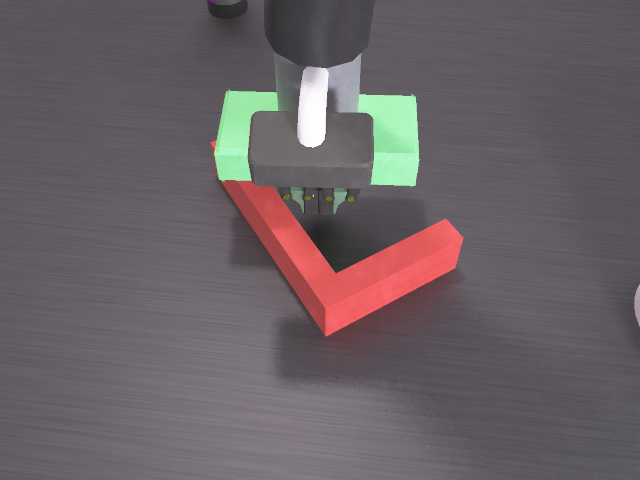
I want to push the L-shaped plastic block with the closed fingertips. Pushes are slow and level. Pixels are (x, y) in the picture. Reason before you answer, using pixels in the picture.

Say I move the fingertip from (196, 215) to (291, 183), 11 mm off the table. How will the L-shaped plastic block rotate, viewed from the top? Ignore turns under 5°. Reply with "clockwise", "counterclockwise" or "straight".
Center of mass: (317, 242)
Looking along the push, its line passes 62 mm left of the center of mass.
Pushing on the left turns it clockwise.
Answer: clockwise
